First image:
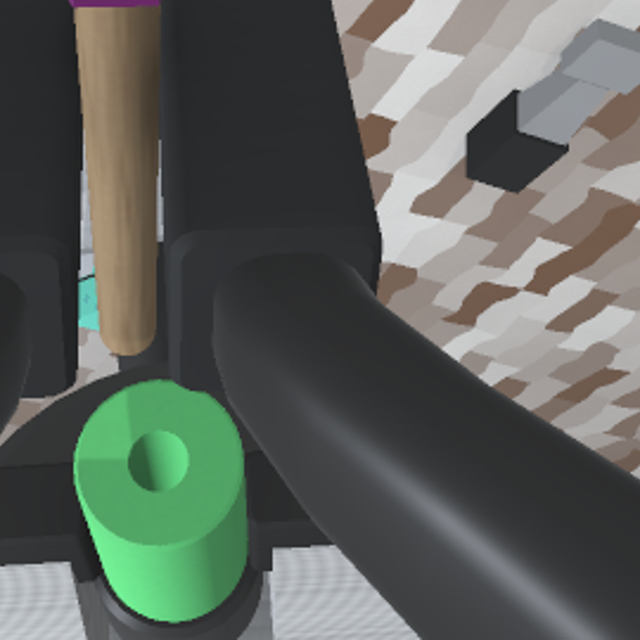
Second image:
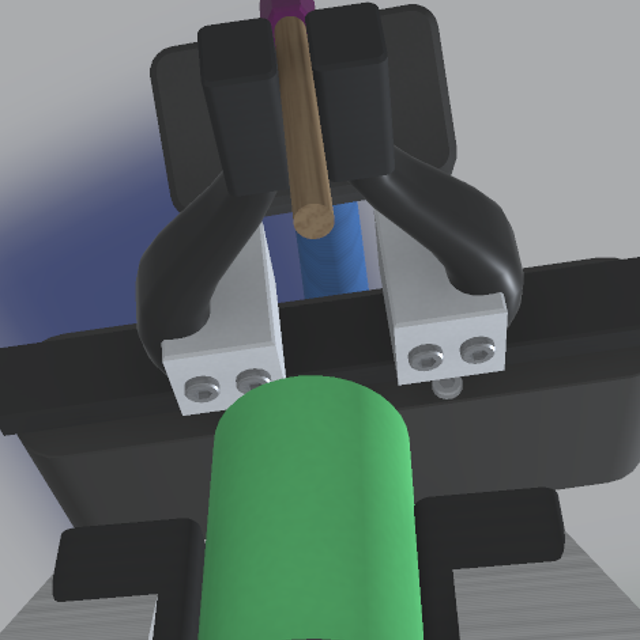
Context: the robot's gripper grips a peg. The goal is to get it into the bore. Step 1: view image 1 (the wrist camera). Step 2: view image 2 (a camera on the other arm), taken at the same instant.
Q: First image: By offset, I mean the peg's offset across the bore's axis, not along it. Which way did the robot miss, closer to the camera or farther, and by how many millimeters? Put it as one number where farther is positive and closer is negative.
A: -2 mm

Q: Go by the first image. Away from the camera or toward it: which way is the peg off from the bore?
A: toward

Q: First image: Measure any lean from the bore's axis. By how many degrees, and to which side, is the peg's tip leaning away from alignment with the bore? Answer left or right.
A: 4 degrees, left

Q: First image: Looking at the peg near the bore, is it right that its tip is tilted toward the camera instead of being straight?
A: No

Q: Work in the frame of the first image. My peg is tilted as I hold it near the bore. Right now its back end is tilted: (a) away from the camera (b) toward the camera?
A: b
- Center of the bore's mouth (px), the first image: (158, 460)
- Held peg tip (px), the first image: (127, 327)
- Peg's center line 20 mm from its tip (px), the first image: (123, 212)
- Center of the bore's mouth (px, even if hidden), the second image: (311, 443)
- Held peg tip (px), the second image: (314, 221)
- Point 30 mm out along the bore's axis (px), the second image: (312, 229)
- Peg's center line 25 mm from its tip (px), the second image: (300, 110)
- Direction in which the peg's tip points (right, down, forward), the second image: [0.08, 0.64, -0.77]
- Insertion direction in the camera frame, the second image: [0.02, 0.69, -0.72]
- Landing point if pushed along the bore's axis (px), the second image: (314, 456)
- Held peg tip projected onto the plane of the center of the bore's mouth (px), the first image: (158, 477)
